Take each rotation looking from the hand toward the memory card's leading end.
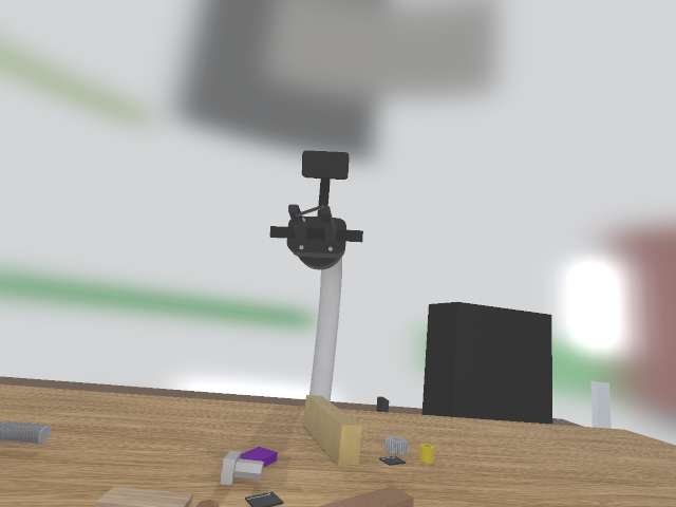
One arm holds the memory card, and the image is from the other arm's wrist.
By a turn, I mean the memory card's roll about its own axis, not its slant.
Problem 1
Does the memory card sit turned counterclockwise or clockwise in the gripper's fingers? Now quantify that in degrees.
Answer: Clockwise, 21°
